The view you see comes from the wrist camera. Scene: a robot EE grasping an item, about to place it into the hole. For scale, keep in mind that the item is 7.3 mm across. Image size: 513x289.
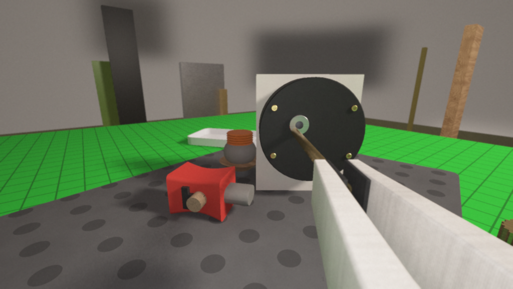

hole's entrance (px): (299,125)
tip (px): (294,131)
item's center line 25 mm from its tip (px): (299,137)
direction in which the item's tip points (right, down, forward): [-0.01, -0.26, 0.97]
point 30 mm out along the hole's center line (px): (305,131)

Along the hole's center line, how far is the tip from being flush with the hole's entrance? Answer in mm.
Unclear at this size: probably 0 to 11 mm. A closer look would help.
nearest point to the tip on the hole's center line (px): (299,125)
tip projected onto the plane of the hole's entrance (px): (294,131)
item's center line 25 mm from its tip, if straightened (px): (299,138)

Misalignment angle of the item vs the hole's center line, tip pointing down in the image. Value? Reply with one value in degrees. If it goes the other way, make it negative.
1

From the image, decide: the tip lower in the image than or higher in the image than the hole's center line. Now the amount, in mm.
6 mm lower

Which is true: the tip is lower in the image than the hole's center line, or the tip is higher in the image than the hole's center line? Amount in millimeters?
6 mm lower
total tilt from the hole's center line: 1°
